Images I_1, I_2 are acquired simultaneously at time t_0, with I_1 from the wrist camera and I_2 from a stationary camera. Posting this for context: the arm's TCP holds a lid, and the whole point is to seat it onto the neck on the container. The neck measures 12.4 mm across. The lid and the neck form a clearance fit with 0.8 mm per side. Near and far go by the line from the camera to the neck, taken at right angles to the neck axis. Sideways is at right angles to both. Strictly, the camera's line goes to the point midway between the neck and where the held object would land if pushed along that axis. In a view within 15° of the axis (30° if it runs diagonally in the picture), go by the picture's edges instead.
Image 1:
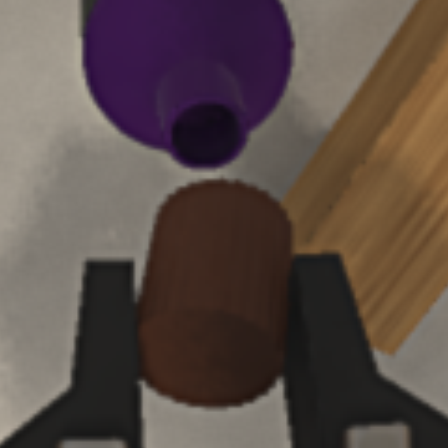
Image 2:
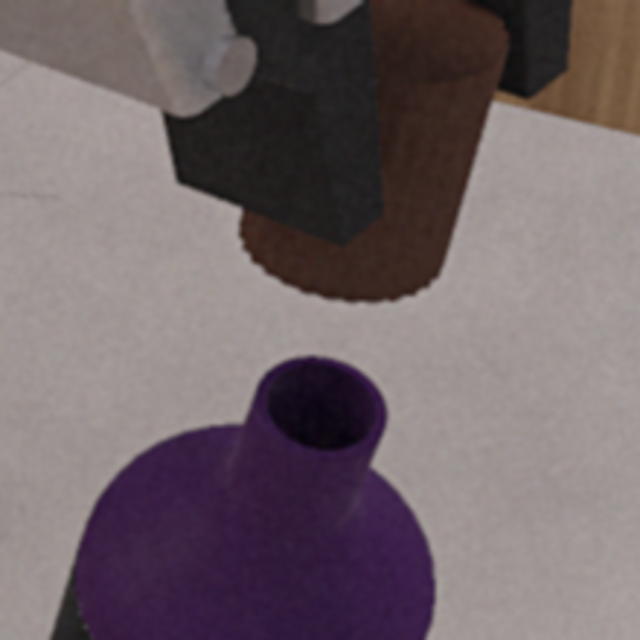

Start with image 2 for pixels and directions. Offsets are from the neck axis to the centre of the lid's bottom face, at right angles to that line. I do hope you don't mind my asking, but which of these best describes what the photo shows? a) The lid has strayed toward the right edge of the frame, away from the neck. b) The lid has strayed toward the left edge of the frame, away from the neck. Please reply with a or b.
b

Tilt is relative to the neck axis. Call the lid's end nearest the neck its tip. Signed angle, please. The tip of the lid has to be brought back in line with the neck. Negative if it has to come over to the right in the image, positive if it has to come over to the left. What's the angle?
4.5°

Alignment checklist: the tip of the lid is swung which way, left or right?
right

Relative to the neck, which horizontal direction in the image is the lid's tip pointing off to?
Right

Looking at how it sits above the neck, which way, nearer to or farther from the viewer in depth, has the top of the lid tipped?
Away from the viewer

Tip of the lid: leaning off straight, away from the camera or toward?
Toward

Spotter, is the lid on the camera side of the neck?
No
